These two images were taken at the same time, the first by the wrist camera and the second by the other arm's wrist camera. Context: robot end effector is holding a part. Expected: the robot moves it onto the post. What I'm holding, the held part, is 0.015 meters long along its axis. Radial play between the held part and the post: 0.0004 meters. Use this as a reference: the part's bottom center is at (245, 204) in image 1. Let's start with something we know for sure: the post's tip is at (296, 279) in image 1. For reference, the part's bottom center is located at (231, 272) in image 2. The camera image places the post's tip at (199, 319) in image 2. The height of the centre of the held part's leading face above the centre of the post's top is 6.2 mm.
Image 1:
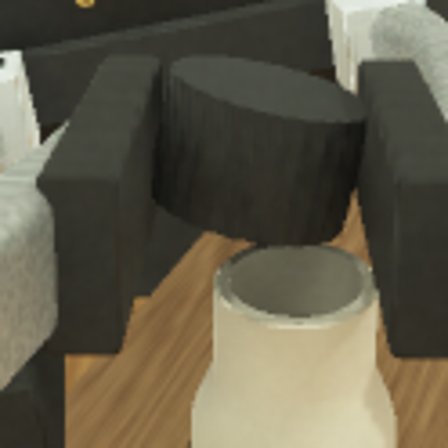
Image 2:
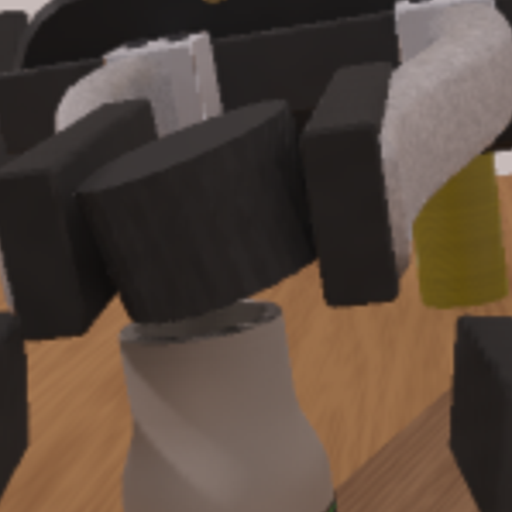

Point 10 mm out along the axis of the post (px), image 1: (297, 202)
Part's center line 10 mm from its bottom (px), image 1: (263, 126)
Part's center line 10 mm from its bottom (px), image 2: (196, 187)
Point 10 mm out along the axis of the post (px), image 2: (185, 234)
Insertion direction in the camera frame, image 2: [0.15, 0.97, 0.20]
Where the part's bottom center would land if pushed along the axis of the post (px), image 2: (240, 327)
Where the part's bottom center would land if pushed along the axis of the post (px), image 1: (245, 249)
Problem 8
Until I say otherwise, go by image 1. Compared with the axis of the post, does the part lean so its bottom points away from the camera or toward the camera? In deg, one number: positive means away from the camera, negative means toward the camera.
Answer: -8
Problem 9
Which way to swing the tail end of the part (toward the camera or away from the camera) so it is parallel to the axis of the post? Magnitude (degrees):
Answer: Toward, 8°
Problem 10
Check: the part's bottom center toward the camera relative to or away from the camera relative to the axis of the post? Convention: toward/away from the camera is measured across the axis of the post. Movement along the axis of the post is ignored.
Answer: Away
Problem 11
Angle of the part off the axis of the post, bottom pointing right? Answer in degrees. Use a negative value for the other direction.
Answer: -12
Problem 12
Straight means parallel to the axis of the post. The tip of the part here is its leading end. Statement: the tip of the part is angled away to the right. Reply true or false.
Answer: false
